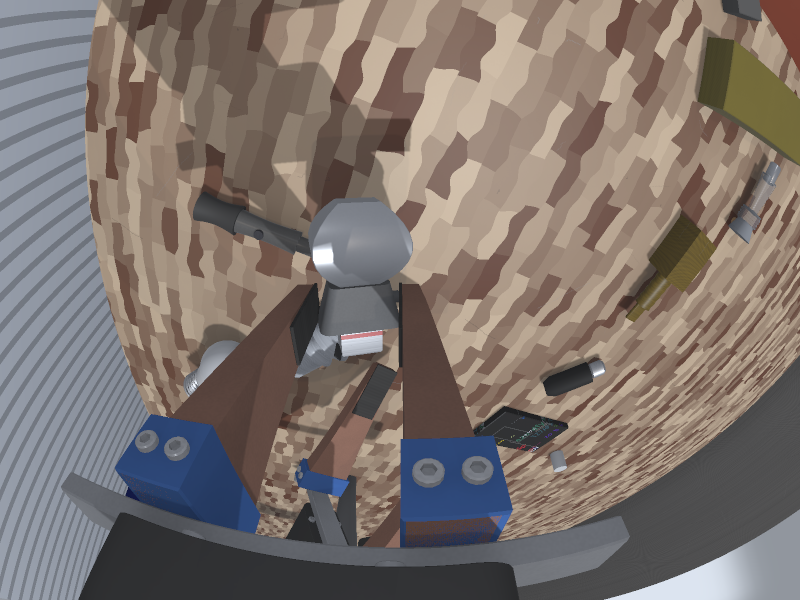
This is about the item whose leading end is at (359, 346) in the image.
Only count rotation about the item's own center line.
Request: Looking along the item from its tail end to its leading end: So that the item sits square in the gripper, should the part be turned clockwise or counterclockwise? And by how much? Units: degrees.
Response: Clockwise, 17°
